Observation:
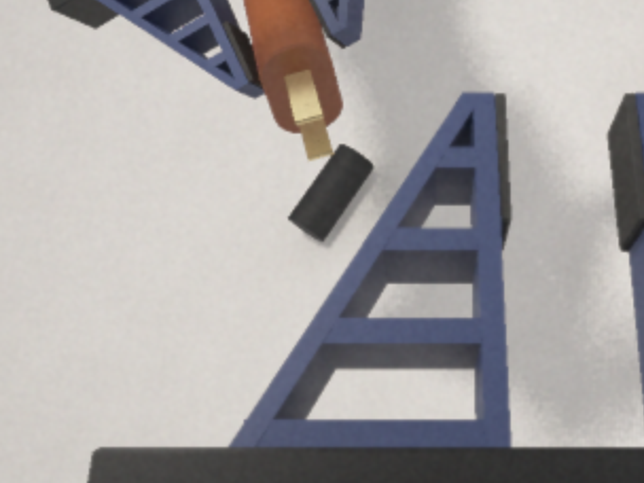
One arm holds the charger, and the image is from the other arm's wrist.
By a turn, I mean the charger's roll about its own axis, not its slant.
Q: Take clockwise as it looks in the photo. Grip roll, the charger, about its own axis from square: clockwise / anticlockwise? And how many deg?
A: Clockwise, 19°
